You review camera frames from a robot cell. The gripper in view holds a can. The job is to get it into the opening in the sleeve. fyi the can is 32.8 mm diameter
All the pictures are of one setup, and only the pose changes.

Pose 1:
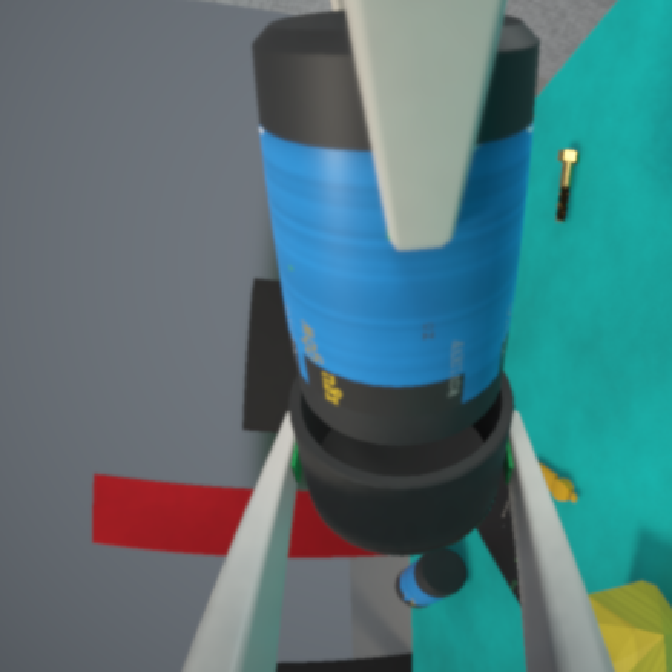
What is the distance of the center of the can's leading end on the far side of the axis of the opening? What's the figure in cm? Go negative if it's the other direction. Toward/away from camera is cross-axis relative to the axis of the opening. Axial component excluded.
0.00
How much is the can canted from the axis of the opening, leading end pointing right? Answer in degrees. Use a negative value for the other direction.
0
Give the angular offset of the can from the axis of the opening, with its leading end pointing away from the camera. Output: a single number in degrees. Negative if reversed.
0

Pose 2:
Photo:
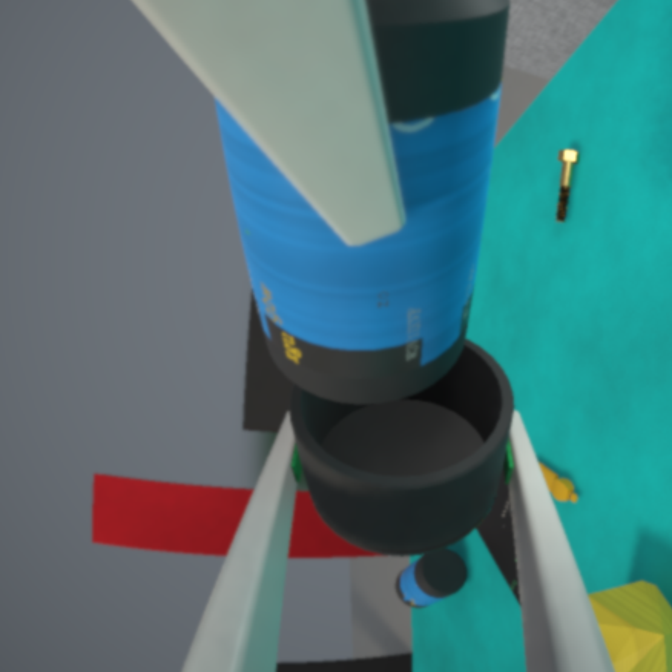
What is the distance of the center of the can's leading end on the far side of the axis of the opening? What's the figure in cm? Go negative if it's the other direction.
0.53
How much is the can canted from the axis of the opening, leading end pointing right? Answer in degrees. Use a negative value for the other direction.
-1
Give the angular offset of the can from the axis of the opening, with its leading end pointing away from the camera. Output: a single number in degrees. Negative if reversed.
9

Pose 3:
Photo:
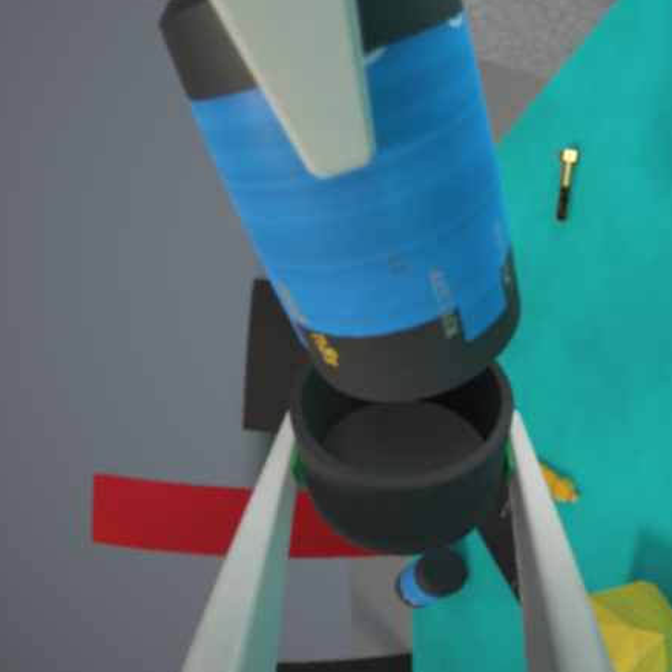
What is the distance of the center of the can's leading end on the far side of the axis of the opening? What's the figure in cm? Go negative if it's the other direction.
0.08
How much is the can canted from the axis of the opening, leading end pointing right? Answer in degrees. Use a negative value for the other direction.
14
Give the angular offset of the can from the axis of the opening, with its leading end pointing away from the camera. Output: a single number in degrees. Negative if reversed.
3

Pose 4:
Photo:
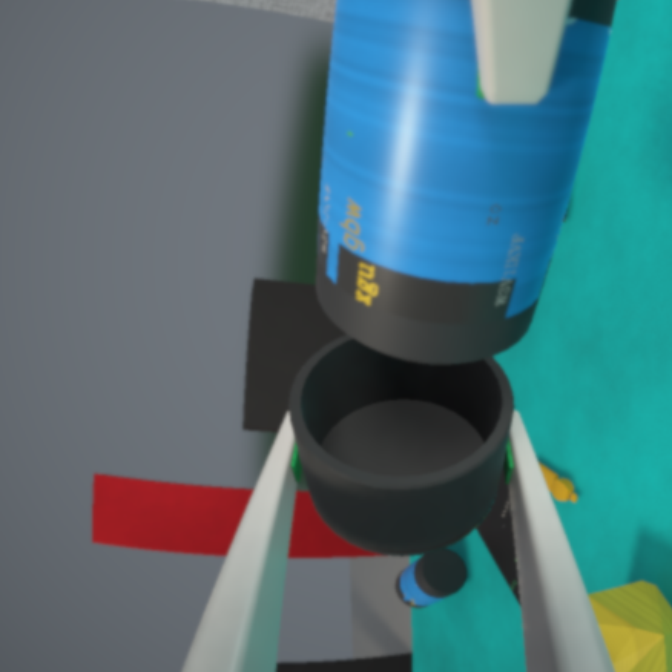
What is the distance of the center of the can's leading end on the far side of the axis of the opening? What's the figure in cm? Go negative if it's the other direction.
0.23
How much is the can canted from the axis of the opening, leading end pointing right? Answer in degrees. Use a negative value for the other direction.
-8
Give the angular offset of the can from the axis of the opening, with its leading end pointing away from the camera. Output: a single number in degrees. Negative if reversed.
-2

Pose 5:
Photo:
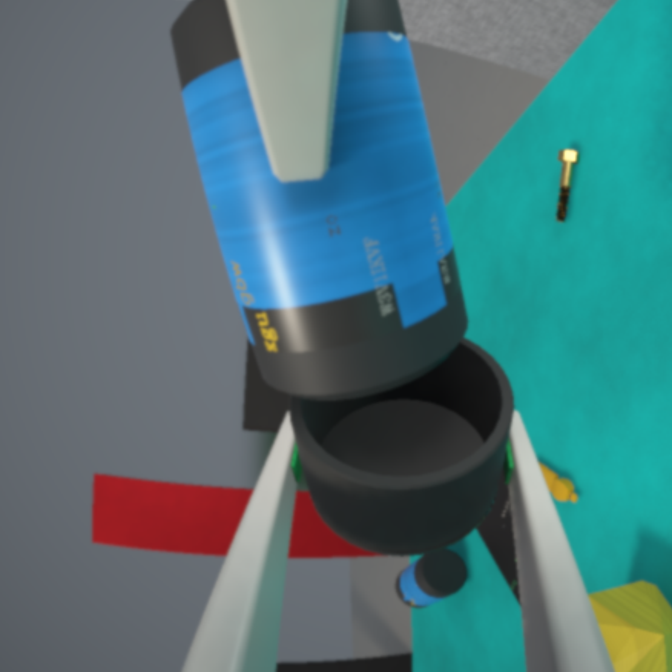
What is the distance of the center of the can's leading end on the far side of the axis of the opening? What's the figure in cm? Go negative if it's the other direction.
-0.09
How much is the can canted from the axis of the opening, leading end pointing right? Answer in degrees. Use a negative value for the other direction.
11
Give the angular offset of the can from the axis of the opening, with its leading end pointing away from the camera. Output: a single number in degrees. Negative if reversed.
-19

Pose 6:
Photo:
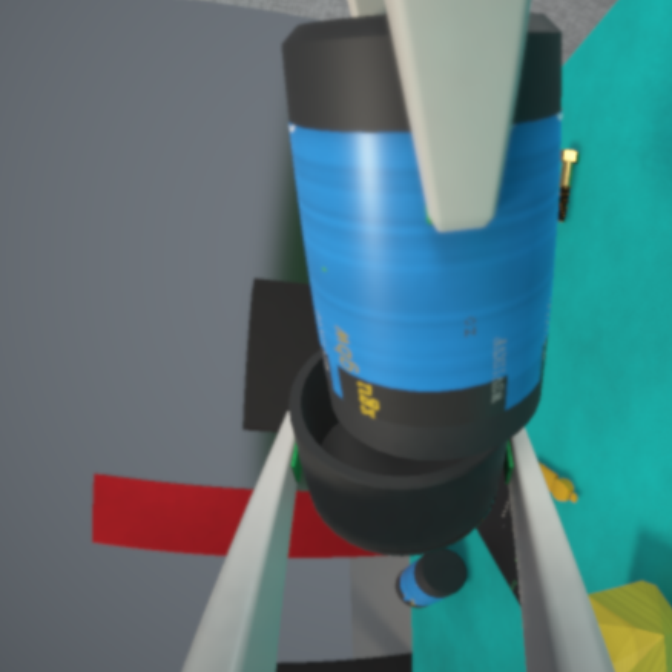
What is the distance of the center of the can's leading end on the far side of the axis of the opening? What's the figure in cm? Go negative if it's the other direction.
-0.43
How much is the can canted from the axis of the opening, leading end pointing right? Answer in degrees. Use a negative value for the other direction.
3
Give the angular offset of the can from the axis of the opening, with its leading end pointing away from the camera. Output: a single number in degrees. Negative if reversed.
-6

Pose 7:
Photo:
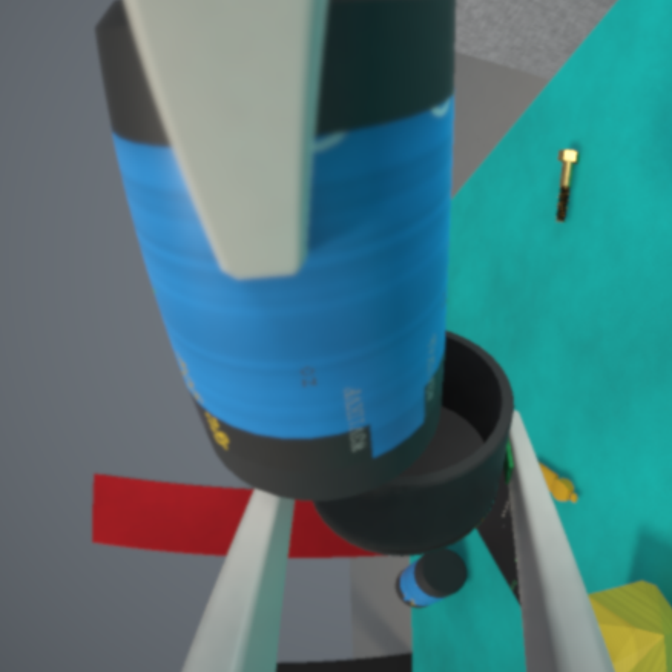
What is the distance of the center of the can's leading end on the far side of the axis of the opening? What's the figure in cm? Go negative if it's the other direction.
-1.13
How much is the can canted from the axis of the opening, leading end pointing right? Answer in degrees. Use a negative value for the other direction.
0
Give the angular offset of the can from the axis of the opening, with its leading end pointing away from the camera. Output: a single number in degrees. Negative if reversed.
0
